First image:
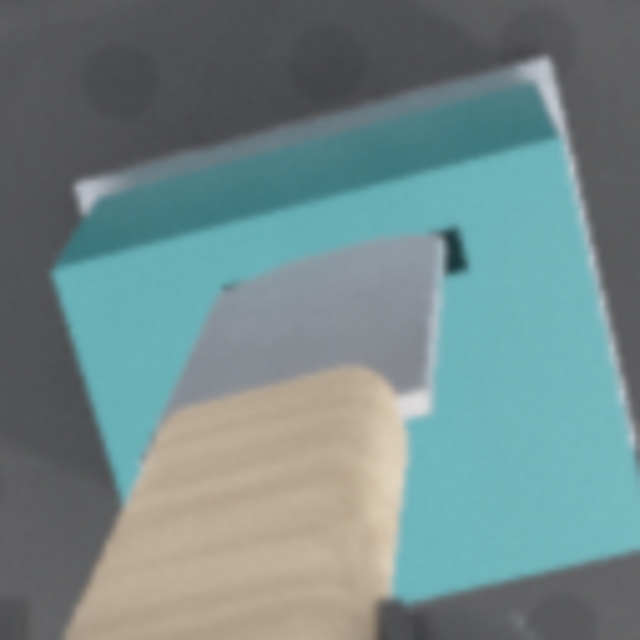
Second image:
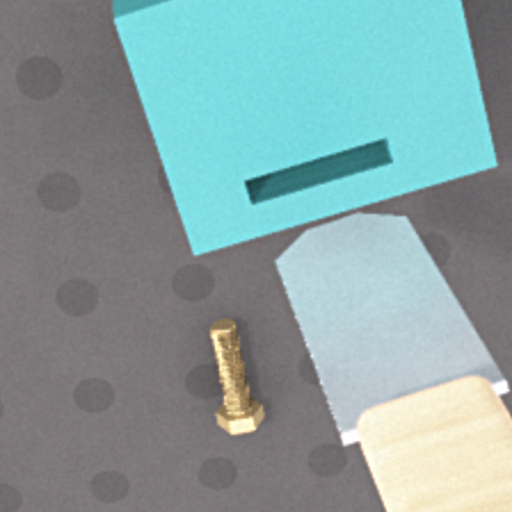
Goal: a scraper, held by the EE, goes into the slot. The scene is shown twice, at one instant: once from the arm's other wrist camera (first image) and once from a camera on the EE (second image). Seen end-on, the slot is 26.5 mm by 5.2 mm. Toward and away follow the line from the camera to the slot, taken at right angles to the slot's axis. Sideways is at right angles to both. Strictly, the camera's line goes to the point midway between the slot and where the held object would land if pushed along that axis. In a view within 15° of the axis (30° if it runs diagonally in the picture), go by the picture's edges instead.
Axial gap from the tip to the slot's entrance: 11 mm
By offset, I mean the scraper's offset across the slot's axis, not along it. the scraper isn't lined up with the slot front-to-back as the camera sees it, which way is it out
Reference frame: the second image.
back, away from the camera
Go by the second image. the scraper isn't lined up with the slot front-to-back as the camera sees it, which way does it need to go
forward, toward the camera
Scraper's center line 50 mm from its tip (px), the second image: (401, 366)
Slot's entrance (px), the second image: (318, 171)
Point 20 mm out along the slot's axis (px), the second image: (335, 218)
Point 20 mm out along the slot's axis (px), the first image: (343, 323)
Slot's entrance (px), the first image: (345, 278)
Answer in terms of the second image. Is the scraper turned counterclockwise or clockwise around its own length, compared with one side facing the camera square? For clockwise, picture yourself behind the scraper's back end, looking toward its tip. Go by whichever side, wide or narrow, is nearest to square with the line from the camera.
Clockwise
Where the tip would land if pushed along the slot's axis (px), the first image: (337, 231)
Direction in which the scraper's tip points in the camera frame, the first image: [0.12, -0.36, 0.93]
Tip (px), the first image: (335, 253)
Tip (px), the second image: (332, 224)
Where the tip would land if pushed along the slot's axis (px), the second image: (323, 198)
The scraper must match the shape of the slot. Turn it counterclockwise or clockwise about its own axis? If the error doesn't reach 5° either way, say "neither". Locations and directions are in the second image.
neither
